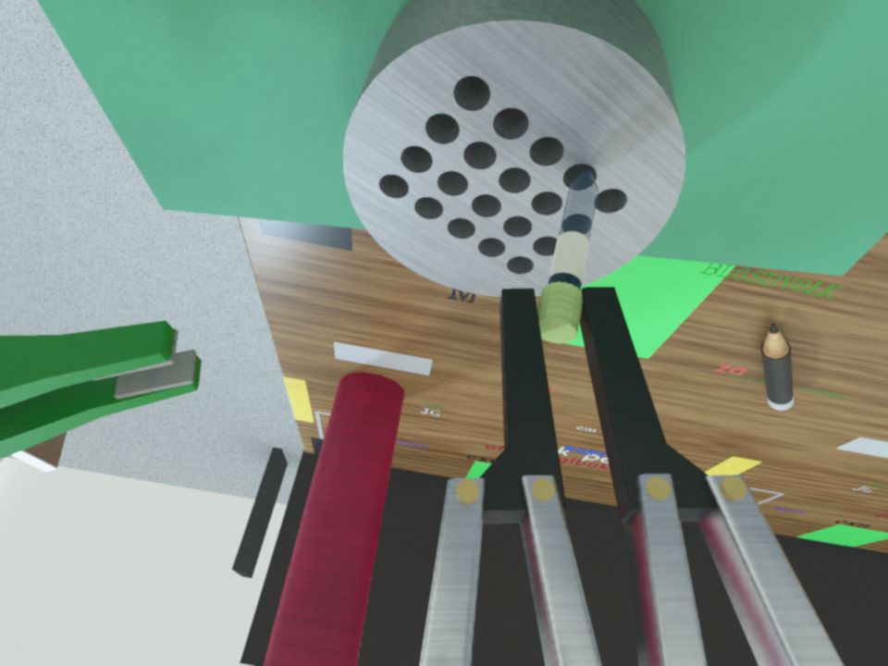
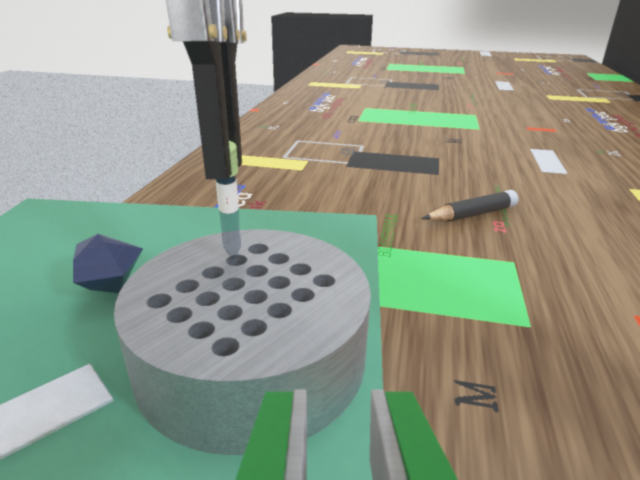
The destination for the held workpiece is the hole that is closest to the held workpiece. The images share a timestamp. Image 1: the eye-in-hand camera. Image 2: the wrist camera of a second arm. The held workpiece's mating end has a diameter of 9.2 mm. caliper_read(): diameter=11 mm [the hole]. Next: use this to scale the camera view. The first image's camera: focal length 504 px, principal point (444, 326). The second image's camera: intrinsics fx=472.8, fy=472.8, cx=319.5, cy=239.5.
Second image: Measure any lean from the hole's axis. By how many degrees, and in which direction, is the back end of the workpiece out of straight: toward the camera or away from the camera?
9.1°, toward the camera

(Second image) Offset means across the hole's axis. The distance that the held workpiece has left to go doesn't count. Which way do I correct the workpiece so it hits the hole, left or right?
right

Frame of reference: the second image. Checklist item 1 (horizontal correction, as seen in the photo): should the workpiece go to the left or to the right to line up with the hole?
Right

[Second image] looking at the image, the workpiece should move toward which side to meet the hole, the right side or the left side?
the right side

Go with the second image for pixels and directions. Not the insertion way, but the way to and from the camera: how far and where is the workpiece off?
2.4 mm too far from the camera

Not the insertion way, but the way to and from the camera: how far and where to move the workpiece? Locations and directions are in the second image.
2.4 mm closer to the camera
